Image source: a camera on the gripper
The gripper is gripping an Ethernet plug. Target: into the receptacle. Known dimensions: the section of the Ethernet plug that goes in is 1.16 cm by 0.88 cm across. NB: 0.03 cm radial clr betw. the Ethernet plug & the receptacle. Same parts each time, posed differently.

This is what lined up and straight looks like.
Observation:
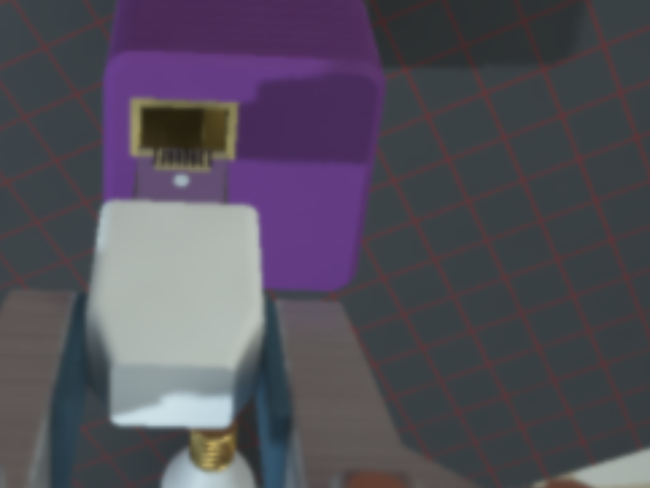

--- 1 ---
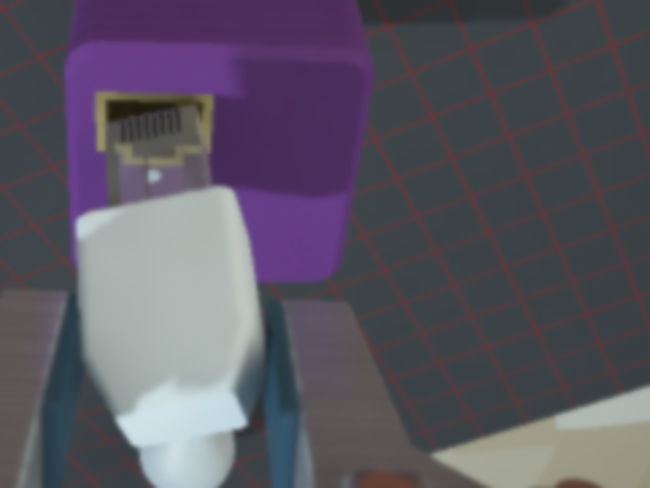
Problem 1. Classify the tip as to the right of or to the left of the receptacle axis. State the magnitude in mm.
0.2 mm right
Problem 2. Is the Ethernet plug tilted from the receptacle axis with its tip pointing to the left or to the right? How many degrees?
5 degrees left
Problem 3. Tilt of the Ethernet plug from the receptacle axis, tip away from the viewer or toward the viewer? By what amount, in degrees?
12 degrees toward
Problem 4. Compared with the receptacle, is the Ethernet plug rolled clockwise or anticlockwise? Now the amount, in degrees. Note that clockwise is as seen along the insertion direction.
15 degrees anticlockwise
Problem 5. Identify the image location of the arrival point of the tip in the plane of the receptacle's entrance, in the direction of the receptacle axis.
(155, 121)

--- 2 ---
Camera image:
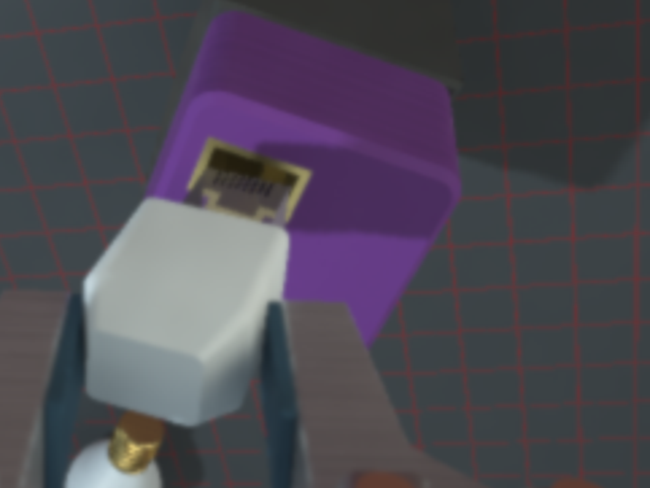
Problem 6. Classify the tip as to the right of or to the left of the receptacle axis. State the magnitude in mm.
0.1 mm left
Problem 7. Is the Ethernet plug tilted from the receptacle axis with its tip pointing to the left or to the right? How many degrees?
11 degrees right
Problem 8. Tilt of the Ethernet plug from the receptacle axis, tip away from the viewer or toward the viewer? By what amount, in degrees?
8 degrees away
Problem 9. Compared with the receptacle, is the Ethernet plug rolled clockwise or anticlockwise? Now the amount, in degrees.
15 degrees anticlockwise
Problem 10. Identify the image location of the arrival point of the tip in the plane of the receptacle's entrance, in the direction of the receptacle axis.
(248, 180)

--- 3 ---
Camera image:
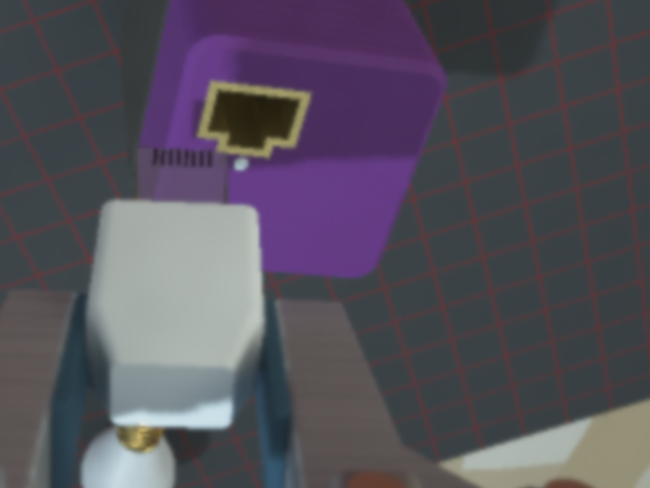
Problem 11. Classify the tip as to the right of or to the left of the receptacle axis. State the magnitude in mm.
11.2 mm left
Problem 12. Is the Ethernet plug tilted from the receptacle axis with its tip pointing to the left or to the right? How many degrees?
6 degrees right
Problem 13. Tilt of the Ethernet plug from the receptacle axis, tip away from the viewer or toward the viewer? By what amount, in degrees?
2 degrees away
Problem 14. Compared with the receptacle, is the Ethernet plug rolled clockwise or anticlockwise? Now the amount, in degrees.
9 degrees anticlockwise
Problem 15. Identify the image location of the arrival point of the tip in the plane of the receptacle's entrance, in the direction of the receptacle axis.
(174, 117)

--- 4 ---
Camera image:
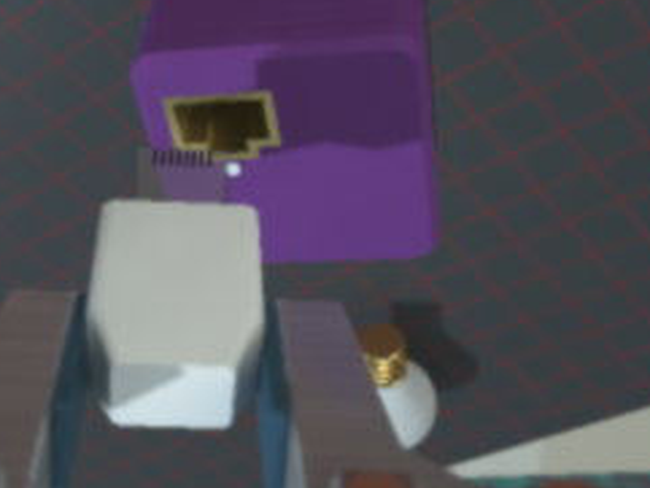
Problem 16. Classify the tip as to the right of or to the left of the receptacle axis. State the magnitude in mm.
4.2 mm left
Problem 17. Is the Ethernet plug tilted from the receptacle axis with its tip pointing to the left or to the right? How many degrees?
5 degrees left
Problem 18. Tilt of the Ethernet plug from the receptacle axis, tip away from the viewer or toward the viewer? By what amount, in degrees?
10 degrees away
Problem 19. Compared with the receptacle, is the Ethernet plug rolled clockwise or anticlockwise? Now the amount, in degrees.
13 degrees clockwise
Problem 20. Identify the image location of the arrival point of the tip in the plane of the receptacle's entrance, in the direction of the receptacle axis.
(188, 135)

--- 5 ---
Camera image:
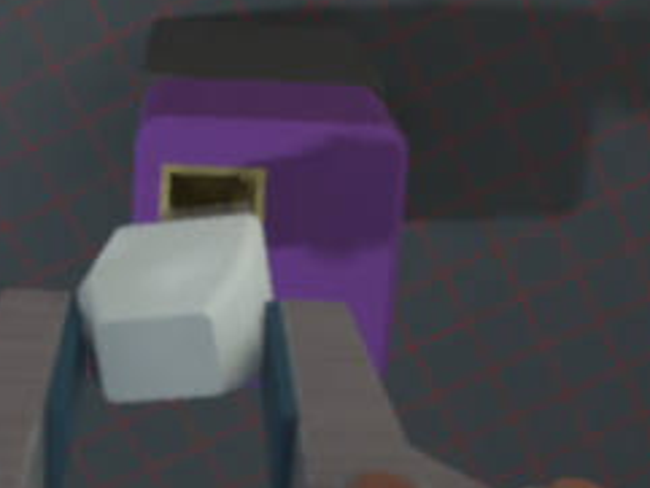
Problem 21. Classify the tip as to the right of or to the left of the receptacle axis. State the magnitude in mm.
0.3 mm left
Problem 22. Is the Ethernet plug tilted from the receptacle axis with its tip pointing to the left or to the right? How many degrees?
9 degrees right
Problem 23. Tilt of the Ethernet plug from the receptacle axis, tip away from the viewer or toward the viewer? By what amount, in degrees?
3 degrees away
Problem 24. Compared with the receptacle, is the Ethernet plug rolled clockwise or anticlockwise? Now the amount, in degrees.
12 degrees anticlockwise
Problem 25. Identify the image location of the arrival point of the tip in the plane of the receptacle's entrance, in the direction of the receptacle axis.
(210, 209)
